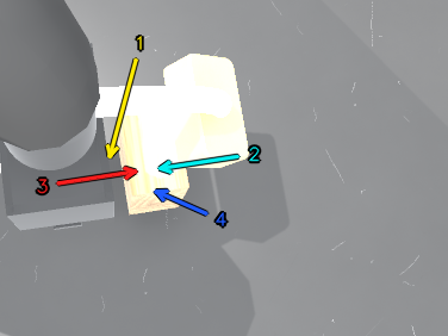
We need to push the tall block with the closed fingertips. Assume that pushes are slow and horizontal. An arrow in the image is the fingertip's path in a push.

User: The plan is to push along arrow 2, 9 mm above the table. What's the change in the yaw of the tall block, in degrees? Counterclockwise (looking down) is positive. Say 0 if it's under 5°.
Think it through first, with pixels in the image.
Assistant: The push goes from (237, 156) to (160, 168).
In the image, it goes mostly left.
The center of mass is at (150, 161). Projected to the push's height, it's at (147, 170).
The push's line passes through the center of mass.
Pushing left, through the center of mass, slides it with almost no turn.
Answer: 0
